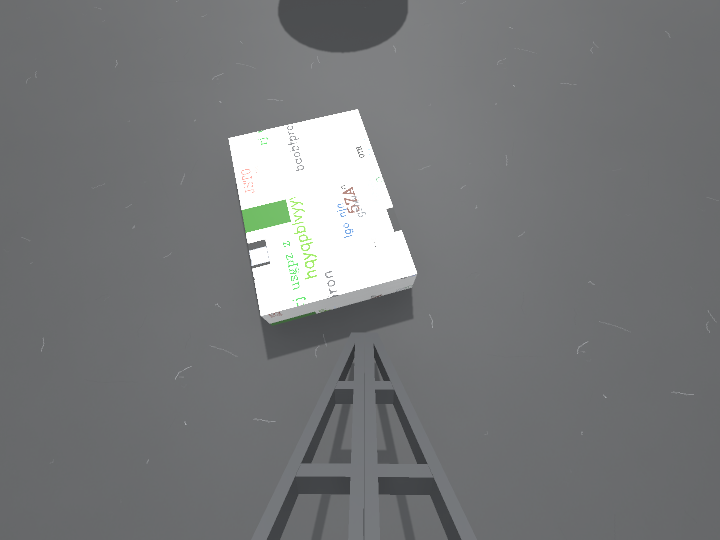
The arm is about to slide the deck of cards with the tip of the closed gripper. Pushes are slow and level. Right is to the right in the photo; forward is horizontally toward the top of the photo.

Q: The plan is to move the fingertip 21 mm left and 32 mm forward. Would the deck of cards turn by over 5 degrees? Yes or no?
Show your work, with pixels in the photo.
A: The push goes from (364, 338) to (311, 258).
In the photo, it goes mostly up.
The center of mass is at (317, 210).
The push's line passes left of the center of mass.
Pushing up, left of the center of mass, turns it clockwise.
Answer: Yes

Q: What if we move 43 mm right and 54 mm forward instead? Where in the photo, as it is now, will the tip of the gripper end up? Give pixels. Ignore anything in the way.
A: (463, 211)

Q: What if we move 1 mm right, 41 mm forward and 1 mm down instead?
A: (365, 239)

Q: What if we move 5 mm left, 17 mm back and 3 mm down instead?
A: (350, 387)

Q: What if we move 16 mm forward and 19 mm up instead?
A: (364, 280)
